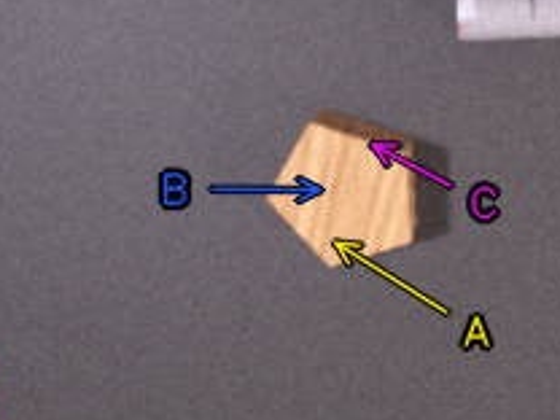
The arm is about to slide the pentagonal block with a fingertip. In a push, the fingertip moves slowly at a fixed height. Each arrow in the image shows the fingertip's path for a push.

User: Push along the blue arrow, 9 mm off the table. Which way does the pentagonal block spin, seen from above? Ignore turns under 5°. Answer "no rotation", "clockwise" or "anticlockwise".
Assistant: no rotation
